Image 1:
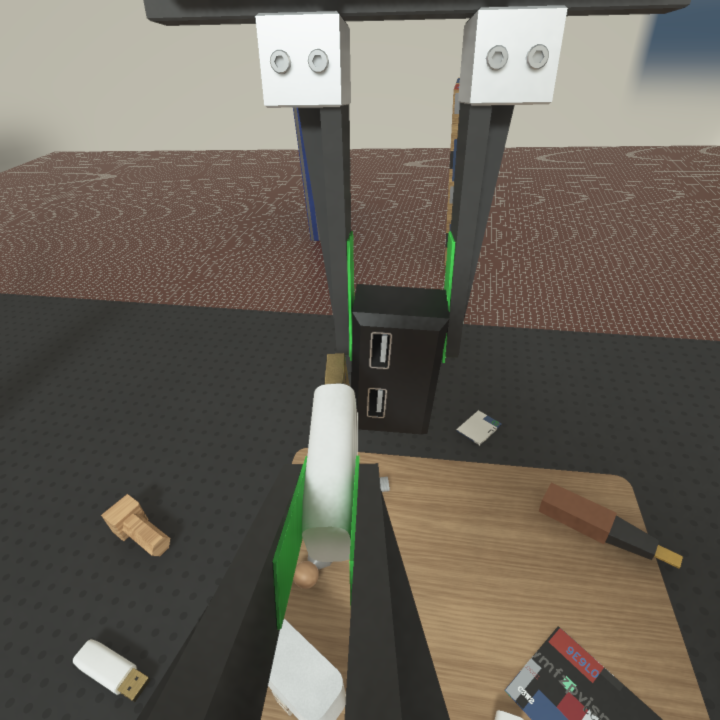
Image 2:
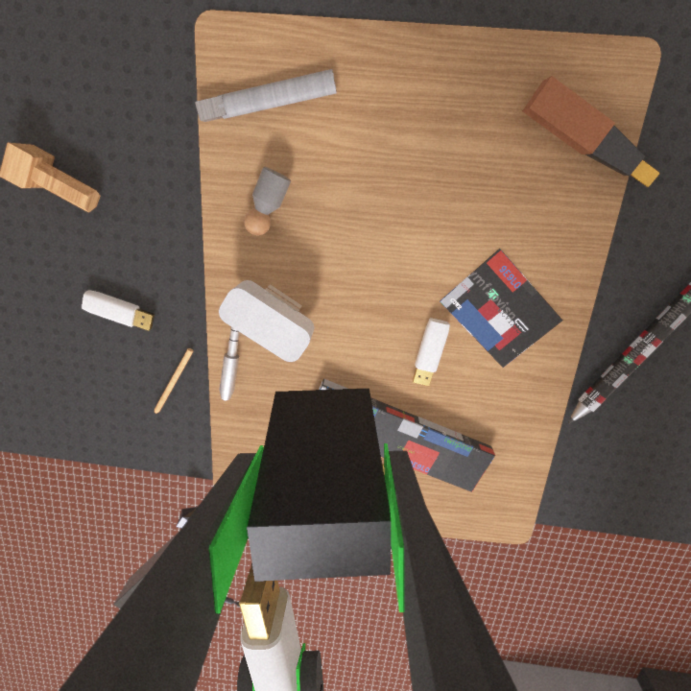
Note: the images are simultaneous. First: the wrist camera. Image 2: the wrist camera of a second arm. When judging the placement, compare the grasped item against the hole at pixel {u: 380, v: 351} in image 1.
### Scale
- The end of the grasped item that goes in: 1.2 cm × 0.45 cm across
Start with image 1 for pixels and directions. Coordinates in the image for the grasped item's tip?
(338, 370)
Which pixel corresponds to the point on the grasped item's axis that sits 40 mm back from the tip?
(330, 509)
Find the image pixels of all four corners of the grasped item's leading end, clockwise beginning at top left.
(326, 353), (344, 352), (349, 385), (333, 386)
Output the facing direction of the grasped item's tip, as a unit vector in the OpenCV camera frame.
[0.01, -0.67, 0.74]
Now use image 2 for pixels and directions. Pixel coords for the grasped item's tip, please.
(256, 578)
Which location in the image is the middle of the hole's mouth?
(301, 542)
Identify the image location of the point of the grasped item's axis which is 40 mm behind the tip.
(283, 686)
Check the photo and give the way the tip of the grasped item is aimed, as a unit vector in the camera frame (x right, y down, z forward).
[-0.09, -0.91, -0.41]
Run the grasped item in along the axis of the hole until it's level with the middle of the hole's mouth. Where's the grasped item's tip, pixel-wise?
(252, 546)
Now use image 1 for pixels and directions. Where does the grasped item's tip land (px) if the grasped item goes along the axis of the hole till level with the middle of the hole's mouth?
(342, 346)
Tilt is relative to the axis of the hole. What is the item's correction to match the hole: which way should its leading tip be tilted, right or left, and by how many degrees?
Right, 4 degrees
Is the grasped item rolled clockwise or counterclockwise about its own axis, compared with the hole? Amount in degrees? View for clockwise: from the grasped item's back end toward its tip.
counterclockwise, 7 deg
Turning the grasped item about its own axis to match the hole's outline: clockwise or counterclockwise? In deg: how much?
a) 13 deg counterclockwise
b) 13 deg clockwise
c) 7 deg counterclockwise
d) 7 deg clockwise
d
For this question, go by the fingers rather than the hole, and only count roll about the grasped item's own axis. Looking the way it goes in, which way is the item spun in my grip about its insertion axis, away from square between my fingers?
Counterclockwise
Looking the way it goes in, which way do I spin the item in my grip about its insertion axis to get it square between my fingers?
Clockwise
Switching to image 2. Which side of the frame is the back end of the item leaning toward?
Right
